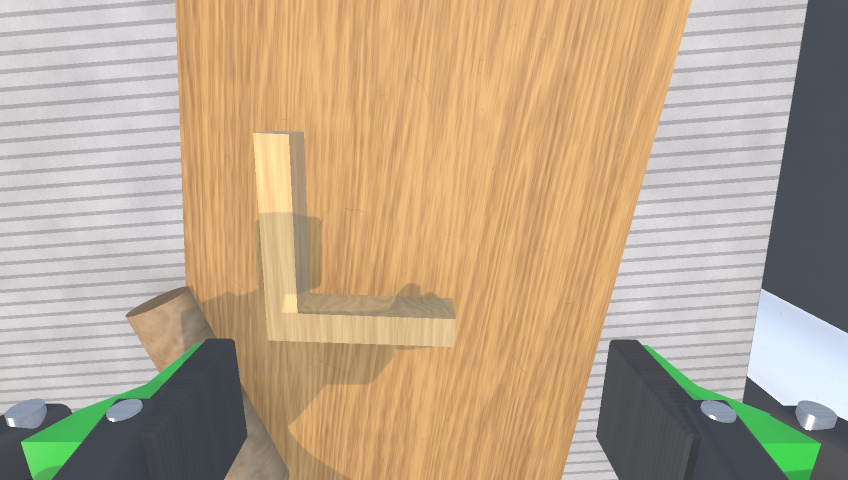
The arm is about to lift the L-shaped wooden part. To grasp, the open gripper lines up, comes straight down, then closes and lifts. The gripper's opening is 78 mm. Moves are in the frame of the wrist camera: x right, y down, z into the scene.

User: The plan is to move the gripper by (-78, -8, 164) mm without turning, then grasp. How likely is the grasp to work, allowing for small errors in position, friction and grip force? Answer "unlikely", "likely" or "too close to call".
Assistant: likely

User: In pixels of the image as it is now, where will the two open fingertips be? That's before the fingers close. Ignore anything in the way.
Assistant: (228, 281) and (358, 281)
